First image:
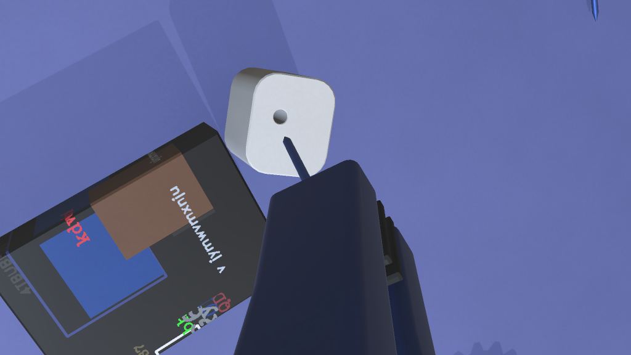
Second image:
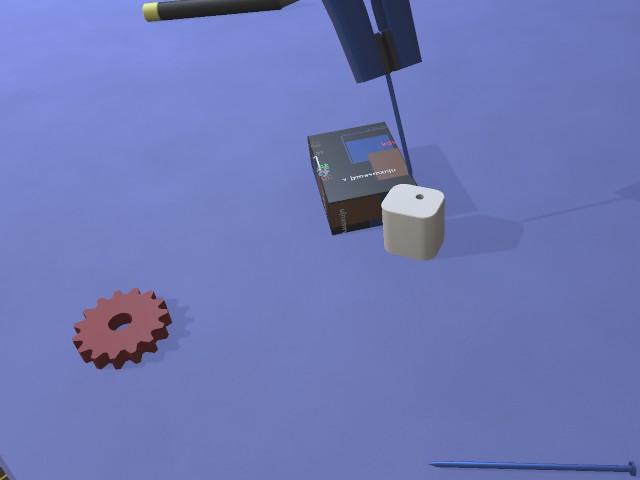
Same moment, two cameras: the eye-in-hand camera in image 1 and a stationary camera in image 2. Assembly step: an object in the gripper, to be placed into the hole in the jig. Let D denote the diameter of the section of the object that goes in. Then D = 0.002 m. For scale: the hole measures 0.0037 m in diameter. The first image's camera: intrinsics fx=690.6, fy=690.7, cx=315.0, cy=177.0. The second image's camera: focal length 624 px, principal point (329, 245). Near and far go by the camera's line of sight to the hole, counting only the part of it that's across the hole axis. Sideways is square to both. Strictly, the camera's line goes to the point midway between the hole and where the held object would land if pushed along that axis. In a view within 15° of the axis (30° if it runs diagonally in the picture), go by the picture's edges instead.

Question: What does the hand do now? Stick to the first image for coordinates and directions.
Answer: Tilt the object's tail end 14° toward the top of the picture, pivoting on its tip. Shift the object 4 mm toward the top of the picture. Then push it straight in.
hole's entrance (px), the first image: (280, 116)
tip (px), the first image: (284, 136)
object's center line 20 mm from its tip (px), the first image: (301, 169)
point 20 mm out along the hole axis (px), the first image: (306, 127)
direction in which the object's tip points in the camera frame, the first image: [-0.22, -0.40, 0.89]
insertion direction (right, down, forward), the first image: [-0.34, -0.20, 0.92]
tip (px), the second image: (411, 178)
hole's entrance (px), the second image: (419, 196)
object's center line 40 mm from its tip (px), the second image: (392, 94)
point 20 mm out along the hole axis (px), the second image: (419, 159)
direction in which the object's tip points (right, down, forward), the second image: [0.27, 0.83, 0.49]
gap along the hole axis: 8 mm
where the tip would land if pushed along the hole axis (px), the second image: (412, 193)
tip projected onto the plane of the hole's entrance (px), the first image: (274, 132)

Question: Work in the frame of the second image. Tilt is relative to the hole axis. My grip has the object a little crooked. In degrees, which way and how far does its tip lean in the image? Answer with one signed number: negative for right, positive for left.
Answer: -10°
